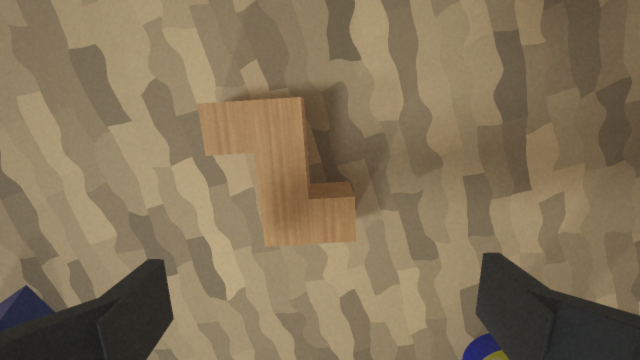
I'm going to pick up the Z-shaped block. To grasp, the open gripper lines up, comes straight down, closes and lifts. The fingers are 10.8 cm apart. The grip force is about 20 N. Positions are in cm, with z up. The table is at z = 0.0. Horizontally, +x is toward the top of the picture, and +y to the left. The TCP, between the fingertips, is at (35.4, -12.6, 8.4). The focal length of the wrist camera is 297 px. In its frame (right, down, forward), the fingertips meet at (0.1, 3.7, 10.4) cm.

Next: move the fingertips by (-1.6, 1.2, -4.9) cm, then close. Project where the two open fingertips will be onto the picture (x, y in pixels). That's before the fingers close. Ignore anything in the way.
(195, 258) and (401, 254)

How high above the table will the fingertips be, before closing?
3.5 cm

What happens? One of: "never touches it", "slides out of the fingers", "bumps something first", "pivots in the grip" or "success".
never touches it
